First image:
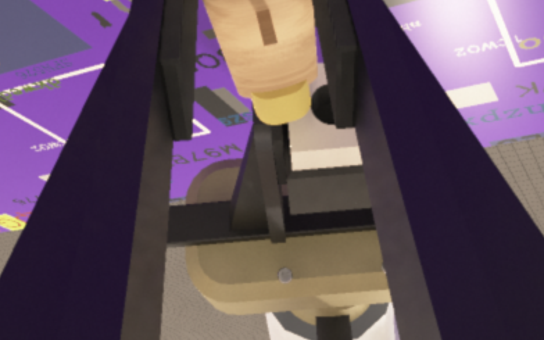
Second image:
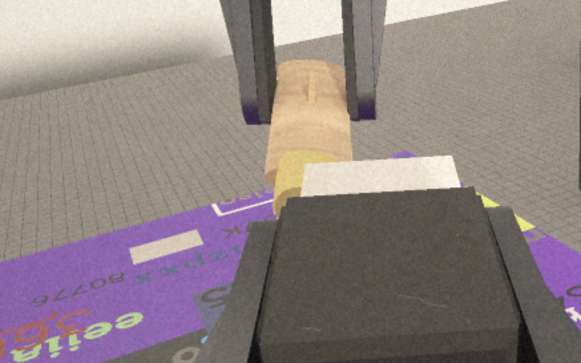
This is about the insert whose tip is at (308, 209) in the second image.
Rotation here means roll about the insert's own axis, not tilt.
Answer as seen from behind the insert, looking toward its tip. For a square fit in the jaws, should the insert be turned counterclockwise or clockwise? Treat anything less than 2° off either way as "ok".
clockwise
